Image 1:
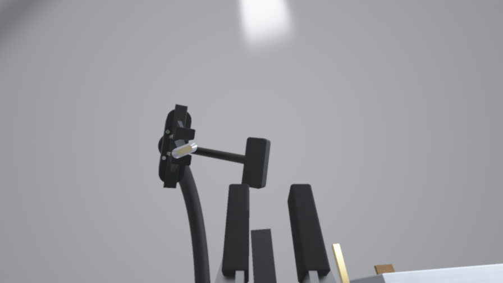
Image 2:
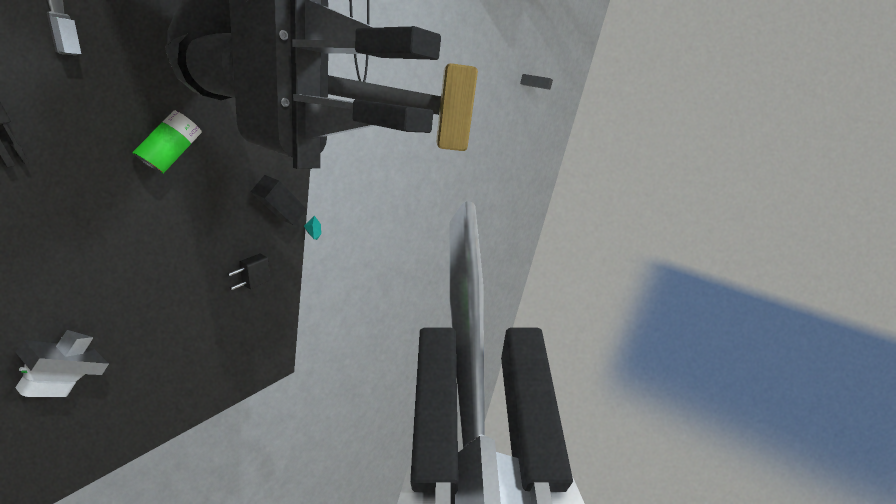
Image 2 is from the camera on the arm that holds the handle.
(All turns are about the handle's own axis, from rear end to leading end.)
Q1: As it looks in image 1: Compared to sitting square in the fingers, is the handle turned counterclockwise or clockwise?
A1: counterclockwise

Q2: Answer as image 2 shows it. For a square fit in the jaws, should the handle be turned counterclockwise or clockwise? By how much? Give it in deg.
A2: 30.4° counterclockwise

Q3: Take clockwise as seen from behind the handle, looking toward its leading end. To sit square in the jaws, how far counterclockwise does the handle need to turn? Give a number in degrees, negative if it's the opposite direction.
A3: 30.4
